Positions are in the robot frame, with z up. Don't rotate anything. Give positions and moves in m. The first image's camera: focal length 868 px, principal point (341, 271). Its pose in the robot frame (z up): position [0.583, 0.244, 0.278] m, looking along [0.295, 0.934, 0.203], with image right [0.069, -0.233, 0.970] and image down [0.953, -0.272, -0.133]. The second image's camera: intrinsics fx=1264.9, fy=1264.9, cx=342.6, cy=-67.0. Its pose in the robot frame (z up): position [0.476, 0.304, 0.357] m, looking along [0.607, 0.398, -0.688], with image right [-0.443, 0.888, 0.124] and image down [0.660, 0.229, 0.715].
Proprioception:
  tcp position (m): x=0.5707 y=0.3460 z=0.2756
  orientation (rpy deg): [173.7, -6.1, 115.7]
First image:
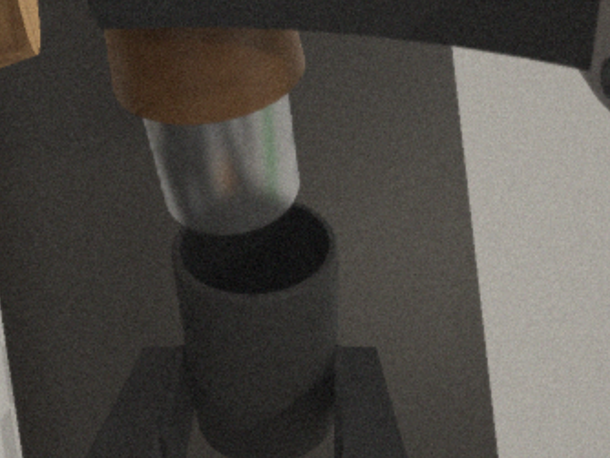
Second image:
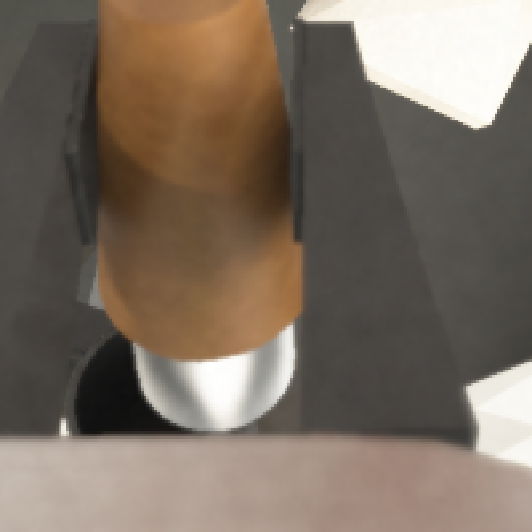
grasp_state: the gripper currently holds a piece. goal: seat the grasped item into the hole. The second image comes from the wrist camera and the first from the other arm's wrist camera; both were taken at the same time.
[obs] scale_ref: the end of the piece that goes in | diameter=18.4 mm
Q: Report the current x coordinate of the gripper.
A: 0.5707
